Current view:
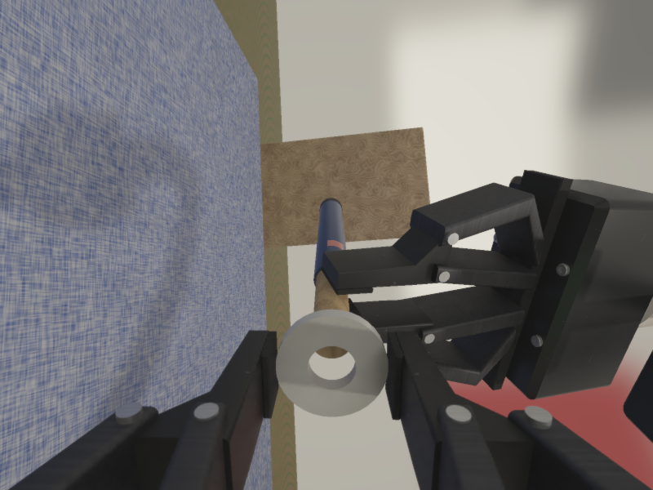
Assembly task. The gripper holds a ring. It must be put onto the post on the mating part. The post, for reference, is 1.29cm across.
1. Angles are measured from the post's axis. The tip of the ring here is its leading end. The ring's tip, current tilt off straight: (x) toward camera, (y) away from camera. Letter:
y
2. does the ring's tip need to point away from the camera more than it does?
no
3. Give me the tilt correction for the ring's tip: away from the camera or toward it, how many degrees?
Toward the camera, 10°
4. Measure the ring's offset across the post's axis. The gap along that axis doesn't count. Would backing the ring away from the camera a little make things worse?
Yes
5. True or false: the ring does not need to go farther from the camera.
True
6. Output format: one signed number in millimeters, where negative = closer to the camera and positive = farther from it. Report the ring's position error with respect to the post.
4.3
